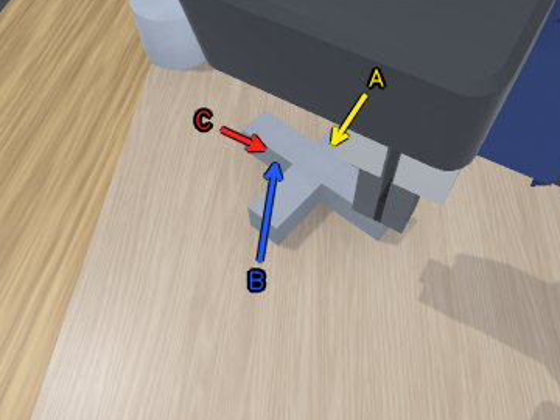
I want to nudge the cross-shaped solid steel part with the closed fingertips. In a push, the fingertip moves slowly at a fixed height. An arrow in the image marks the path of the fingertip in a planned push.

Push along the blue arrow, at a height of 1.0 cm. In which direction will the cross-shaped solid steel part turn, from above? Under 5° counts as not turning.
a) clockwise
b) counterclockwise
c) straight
a
